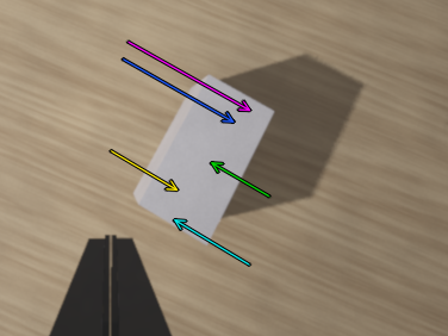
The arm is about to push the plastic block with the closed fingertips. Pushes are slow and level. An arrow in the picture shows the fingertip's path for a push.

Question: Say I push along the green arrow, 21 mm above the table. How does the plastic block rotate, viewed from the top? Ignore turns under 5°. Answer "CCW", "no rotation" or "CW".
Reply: no rotation
